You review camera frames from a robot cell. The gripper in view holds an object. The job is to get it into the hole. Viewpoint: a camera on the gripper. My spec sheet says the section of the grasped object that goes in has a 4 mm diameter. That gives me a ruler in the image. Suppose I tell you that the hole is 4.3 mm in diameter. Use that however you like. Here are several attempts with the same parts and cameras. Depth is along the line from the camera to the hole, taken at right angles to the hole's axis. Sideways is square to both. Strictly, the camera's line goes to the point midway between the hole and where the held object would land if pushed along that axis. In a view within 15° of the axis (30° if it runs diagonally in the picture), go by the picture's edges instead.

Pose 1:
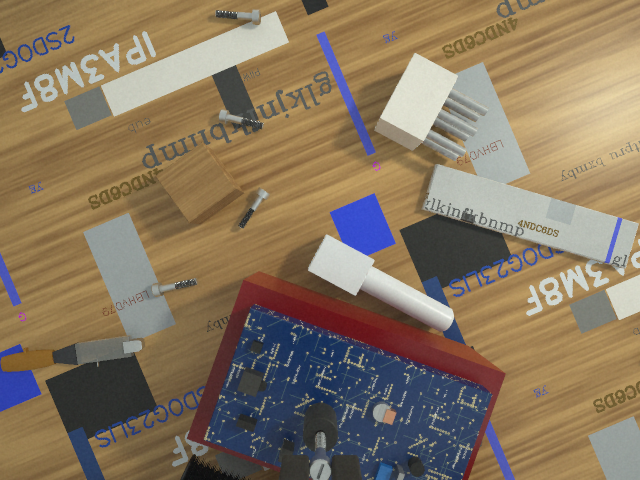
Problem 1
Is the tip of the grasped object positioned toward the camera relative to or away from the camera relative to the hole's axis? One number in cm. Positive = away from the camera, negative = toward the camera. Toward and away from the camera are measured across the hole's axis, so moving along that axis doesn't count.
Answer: 0.00
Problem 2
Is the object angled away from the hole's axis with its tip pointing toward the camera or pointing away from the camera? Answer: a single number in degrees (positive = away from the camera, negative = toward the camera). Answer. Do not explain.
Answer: 0
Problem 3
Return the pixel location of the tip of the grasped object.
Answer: [320, 436]

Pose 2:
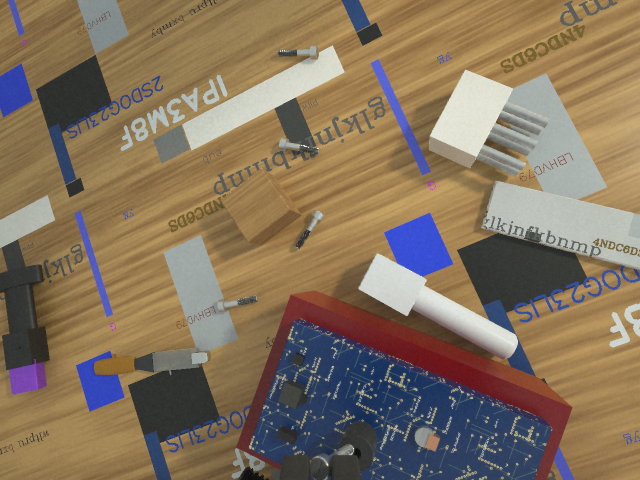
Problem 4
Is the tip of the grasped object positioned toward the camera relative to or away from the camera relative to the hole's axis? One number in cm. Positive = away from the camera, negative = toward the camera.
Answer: -0.07
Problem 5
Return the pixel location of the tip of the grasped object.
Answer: [349, 449]

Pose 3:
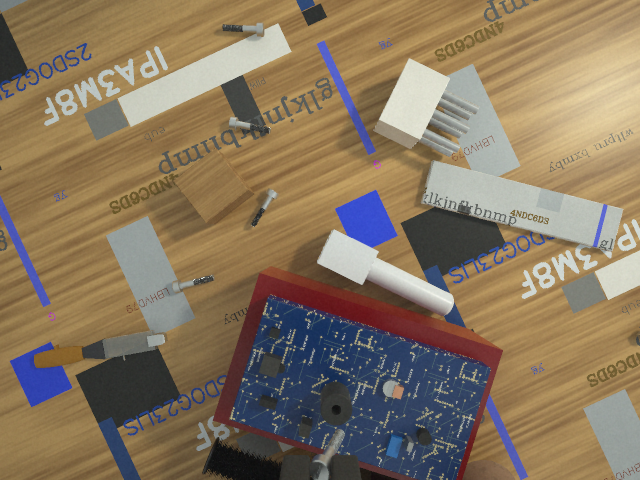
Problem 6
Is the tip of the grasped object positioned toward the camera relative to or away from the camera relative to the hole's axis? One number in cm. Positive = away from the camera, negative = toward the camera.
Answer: 0.13
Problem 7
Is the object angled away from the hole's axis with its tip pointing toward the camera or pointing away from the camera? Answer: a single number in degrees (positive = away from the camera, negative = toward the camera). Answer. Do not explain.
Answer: -3
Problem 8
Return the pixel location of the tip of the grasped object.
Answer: [339, 433]

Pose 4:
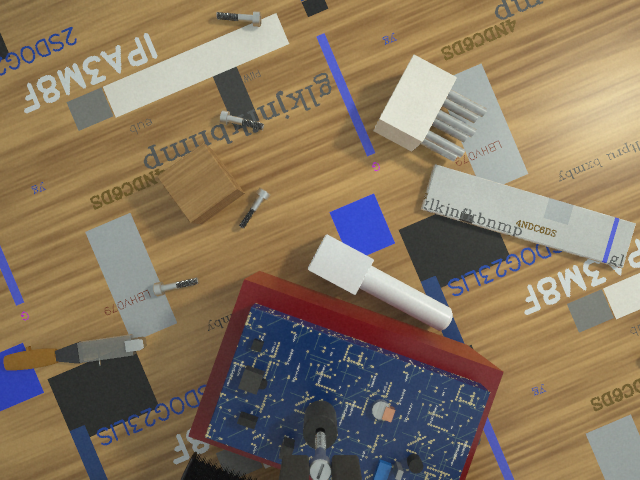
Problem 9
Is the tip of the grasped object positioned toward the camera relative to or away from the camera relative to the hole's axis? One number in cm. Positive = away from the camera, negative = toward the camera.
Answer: 0.01
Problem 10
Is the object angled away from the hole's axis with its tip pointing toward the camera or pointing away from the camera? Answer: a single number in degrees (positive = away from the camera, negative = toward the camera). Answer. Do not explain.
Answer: 0
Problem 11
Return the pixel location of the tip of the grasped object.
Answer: [320, 436]

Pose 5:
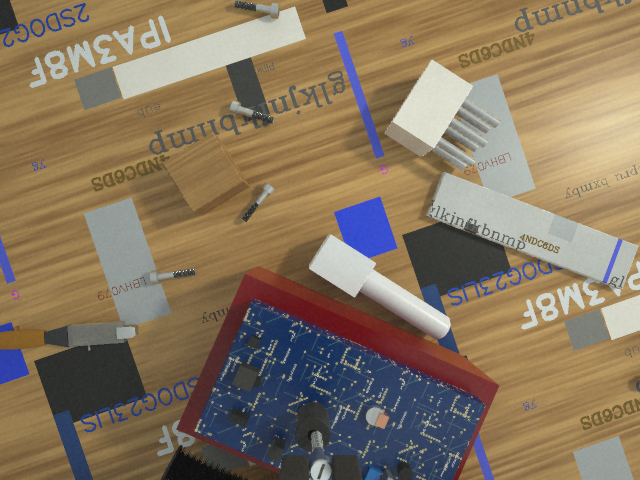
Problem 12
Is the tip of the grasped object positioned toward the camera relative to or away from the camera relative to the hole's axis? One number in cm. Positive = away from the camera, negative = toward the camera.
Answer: 0.01
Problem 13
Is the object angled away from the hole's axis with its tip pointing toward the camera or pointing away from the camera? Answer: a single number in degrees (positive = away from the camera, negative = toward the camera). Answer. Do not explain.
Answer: -1
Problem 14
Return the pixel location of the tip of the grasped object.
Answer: [316, 435]

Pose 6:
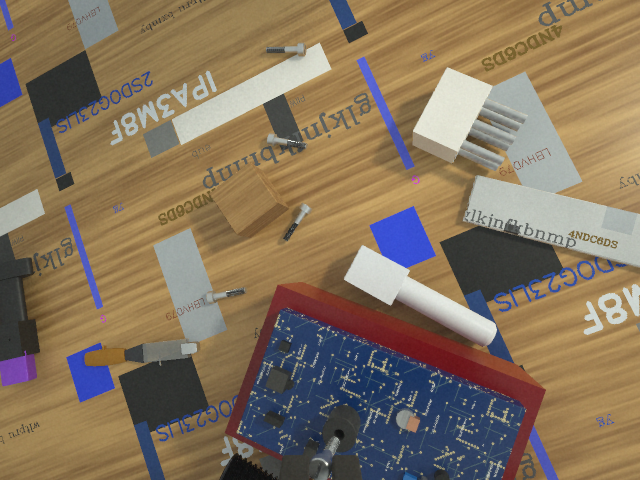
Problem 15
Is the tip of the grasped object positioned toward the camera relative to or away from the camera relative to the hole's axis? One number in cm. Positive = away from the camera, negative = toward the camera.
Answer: 0.10
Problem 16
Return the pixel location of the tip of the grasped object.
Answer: [334, 441]

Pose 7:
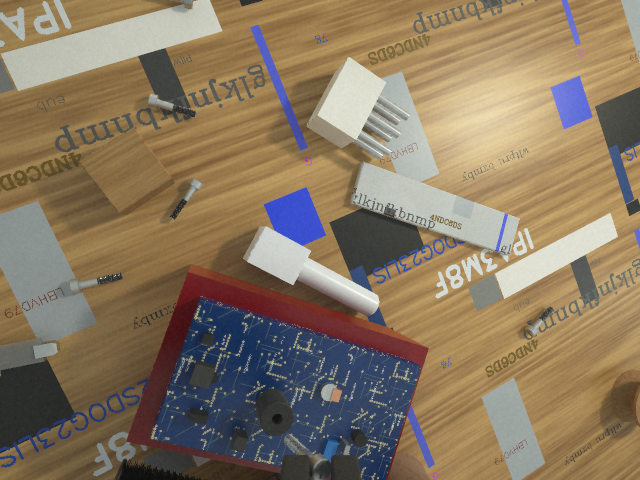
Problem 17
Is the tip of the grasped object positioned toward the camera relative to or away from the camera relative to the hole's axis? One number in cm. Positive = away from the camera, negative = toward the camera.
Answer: 0.36
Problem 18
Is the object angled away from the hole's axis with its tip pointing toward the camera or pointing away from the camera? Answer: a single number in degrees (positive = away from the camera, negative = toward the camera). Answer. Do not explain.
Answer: -7
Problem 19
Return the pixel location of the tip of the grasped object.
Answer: [288, 439]

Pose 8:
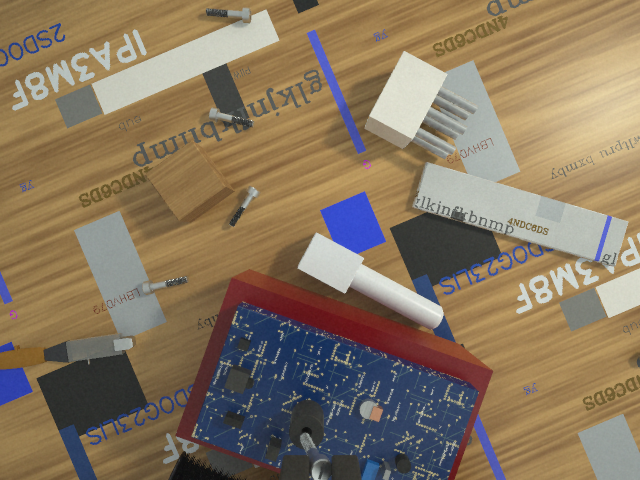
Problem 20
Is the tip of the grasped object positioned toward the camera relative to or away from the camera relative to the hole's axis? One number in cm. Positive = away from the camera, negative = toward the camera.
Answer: 0.10
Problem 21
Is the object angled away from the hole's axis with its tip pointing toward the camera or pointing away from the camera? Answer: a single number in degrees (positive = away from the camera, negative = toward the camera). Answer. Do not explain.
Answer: 1
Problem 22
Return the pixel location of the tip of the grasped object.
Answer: [304, 437]
